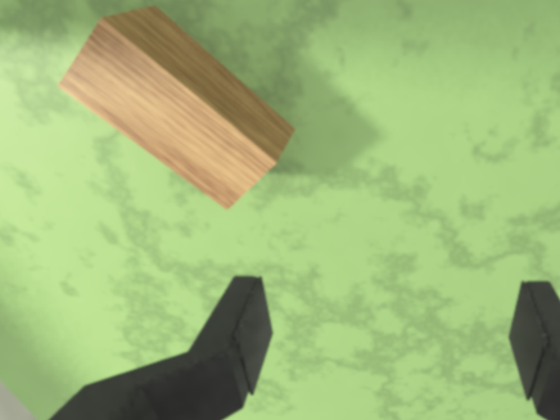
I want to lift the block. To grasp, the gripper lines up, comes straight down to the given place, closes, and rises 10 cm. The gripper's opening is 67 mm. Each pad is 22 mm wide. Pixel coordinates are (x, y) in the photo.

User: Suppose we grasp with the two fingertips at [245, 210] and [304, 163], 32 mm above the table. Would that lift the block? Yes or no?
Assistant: No
